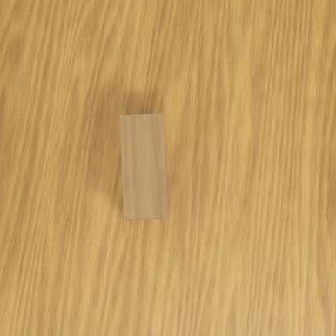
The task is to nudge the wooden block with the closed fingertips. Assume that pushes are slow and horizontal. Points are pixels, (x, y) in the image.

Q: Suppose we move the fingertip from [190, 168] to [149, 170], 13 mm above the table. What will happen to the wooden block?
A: It slides along with almost no turn.
